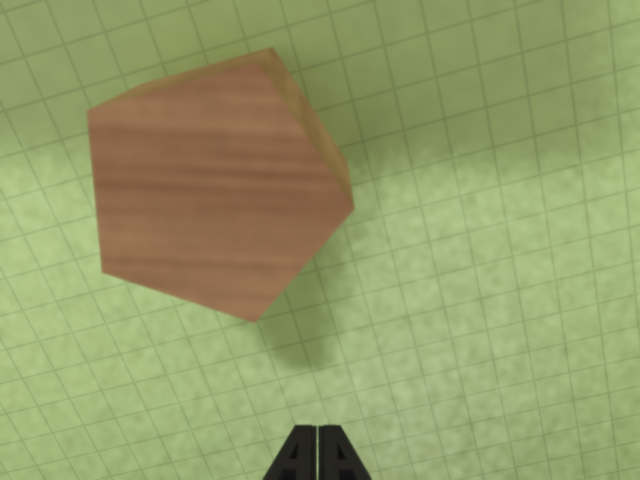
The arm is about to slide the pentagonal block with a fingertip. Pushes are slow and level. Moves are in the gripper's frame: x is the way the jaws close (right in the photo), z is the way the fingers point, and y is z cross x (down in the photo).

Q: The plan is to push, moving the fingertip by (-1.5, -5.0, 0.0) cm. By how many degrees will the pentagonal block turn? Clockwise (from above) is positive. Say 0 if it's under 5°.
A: 0
